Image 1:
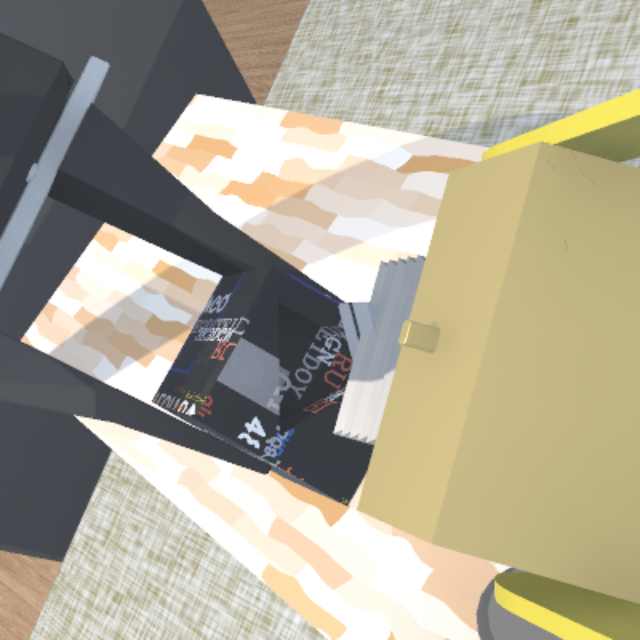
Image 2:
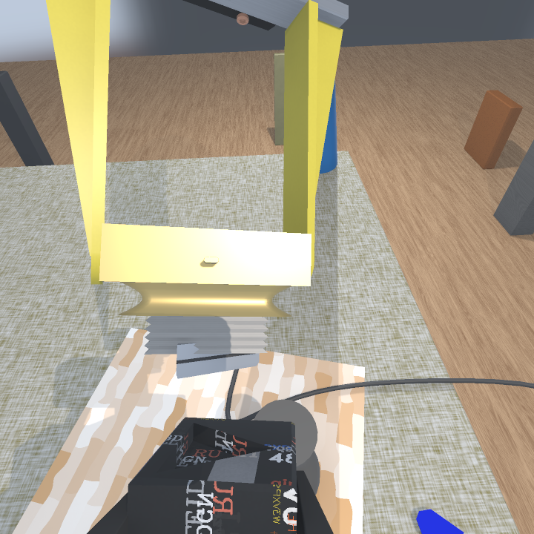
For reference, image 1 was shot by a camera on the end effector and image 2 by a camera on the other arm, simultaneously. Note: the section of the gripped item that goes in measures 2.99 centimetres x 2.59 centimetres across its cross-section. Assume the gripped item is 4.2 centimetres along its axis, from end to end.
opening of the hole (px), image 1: [320, 363]
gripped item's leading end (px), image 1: [393, 362]
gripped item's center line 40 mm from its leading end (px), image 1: [598, 377]
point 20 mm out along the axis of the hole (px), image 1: [376, 368]
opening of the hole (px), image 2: [209, 445]
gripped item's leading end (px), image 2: [206, 366]
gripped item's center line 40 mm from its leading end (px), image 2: [210, 245]
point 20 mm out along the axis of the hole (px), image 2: [211, 382]
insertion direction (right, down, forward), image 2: [-0.02, 1.00, -0.07]
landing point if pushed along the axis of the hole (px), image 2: [204, 446]
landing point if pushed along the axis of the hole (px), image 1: [319, 357]
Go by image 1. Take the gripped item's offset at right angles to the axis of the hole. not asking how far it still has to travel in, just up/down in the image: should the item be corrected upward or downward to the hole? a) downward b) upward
a
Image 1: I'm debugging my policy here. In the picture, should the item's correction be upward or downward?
Downward
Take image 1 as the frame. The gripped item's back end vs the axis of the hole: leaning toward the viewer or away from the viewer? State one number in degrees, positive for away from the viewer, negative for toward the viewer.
-0.7
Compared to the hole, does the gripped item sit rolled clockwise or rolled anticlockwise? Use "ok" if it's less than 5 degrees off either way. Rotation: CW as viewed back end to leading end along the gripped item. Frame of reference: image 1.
anticlockwise
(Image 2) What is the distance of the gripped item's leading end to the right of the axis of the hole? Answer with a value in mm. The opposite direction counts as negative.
-1.6
